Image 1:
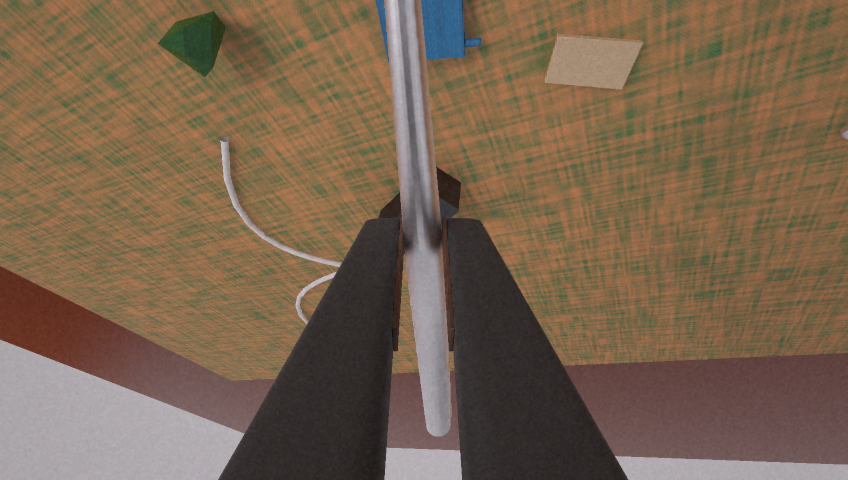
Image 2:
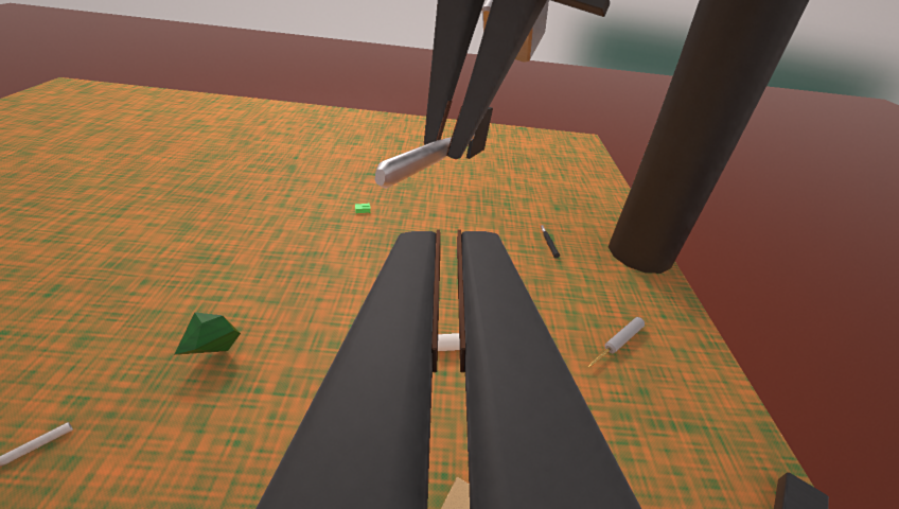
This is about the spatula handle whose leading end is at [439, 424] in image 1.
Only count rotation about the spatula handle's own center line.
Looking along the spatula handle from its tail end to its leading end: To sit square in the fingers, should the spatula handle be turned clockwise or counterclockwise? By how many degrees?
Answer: counterclockwise, 8°

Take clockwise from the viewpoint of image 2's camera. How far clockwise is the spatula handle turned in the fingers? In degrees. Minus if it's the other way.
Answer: -8

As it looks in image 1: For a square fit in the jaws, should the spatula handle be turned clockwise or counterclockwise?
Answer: counterclockwise
